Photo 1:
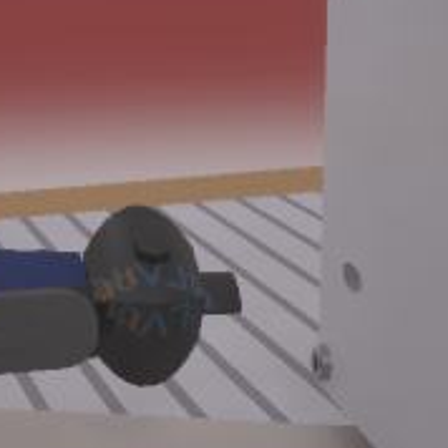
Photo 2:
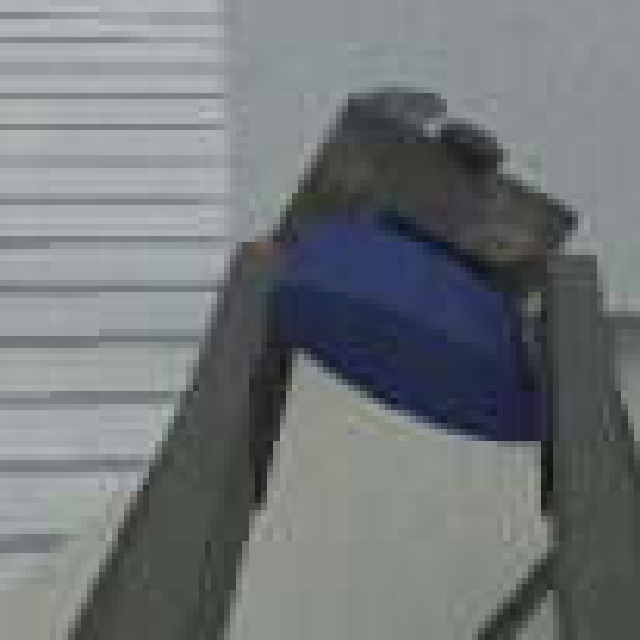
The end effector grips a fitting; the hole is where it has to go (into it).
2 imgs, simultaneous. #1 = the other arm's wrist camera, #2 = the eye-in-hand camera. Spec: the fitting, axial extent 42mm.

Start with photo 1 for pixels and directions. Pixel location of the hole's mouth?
[351, 277]

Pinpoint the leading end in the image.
[236, 292]

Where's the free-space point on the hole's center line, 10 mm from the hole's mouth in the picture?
[293, 282]

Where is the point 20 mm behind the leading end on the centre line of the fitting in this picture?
[115, 296]

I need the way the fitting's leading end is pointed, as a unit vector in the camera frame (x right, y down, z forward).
[0.99, -0.06, 0.11]

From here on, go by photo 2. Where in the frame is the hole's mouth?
[400, 107]

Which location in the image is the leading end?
[419, 180]

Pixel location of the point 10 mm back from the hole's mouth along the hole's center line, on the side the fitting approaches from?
[395, 140]

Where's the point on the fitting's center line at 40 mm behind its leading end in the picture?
[410, 357]

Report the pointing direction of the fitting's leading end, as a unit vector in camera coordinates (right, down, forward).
[-0.09, -0.31, 0.95]

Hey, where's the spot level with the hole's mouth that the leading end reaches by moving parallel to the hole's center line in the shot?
[425, 110]

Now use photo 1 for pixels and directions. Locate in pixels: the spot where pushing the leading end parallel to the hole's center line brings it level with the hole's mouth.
[356, 283]

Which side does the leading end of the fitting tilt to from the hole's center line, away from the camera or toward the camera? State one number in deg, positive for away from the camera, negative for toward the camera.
1

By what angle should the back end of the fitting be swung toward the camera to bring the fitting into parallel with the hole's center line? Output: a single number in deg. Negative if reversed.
-1

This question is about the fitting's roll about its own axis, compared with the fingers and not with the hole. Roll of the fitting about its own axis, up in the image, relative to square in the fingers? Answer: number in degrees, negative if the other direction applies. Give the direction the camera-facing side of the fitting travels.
-27

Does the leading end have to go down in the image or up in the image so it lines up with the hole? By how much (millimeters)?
Up, 1 mm

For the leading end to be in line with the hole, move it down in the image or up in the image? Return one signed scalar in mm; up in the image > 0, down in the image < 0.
1

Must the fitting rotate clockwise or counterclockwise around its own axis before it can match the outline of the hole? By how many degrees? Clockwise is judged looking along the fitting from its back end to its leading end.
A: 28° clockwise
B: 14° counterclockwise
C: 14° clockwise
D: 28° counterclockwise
D

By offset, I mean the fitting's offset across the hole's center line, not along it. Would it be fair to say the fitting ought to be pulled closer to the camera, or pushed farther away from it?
pushed

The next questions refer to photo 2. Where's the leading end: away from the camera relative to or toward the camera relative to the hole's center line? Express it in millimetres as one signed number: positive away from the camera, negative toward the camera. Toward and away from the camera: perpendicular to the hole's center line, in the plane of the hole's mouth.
0

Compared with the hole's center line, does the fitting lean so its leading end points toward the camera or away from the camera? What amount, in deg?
Away, 2°

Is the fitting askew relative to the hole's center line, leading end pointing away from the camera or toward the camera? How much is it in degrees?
Away, 2°
